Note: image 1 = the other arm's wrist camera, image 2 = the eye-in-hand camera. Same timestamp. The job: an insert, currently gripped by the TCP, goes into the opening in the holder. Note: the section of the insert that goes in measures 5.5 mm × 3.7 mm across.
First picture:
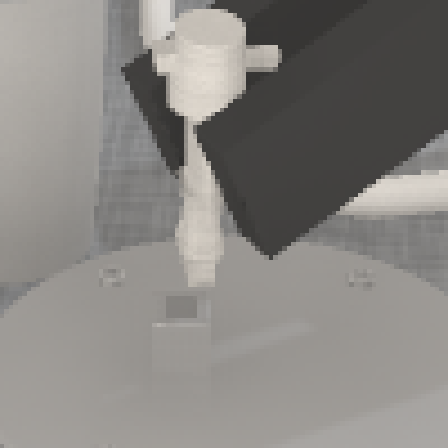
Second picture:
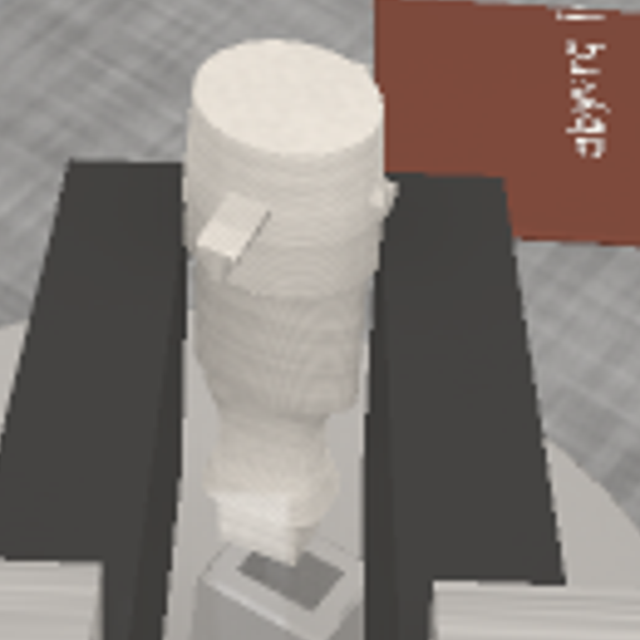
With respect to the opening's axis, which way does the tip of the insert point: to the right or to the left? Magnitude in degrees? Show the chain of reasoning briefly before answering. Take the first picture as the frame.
Tip at (198, 274)
30 mm back along its center line: (207, 83)
If it were straight, that would be at (202, 78)
The difference has a component of 5.0 px to the right
At about 7.68 px/mm, that's 5.0 / 7.68 = 0.7 mm
Its top leans asin(0.7 / 30) = 1° that way, so its tip points to the left
Answer: 1° left
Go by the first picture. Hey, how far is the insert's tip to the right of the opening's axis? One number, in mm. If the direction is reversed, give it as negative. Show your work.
Tip at (198, 274), opening at (181, 306)
Gap along the axis ≈ 5.8 mm
Pushed straight in, it lands at (197, 310)
Its miss has a component of 16.6 px to the right
Scale that way ≈ 7.15 px/mm
Offset = 16.6 / 7.15 = 2.3 mm
Answer: 2.3
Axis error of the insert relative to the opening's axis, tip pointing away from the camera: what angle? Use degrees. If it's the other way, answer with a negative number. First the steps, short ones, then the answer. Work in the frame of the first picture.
Tip at (198, 274)
30 mm back along its center line: (207, 83)
If it were straight, that would be at (202, 78)
The difference has a component of 5.2 px nearer to the camera
At about 3.28 px/mm, that's 5.2 / 3.28 = 1.6 mm
Its top leans asin(1.6 / 30) = 3° that way, so its tip points further from the camera
Answer: 3
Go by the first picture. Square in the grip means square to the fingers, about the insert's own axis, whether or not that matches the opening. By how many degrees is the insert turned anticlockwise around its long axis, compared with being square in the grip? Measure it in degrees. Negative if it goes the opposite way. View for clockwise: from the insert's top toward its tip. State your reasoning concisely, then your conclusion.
Across its tip, its midline runs from (185, 275) to (211, 274)
Square in the fingers, that would run from (186, 278) to (209, 271)
So it's rolled about 23° clockwise
Answer: -23
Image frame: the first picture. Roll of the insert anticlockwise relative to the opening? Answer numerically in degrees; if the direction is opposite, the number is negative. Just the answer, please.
8
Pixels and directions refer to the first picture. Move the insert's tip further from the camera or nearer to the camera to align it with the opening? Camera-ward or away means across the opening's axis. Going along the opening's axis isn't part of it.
further
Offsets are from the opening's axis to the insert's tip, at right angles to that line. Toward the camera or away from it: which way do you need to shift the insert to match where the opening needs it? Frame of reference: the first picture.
Away
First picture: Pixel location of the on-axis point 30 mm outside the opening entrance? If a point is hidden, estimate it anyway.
(184, 114)
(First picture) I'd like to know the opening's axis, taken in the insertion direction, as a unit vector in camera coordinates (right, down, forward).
[0.03, 0.86, 0.51]
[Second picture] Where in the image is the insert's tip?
(268, 533)
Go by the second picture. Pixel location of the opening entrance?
(290, 571)
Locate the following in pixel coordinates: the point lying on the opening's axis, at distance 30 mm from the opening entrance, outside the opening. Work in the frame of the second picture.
(336, 261)
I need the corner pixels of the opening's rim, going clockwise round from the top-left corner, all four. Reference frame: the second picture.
(270, 530), (345, 572), (311, 612), (236, 569)
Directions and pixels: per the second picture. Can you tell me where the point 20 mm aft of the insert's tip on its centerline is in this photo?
(277, 322)
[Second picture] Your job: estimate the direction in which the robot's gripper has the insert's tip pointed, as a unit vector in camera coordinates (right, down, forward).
[0.00, 0.66, 0.75]
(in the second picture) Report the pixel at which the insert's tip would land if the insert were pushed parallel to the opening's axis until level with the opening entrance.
(261, 587)
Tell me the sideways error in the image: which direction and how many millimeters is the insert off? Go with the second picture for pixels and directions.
Left, 1.8 mm
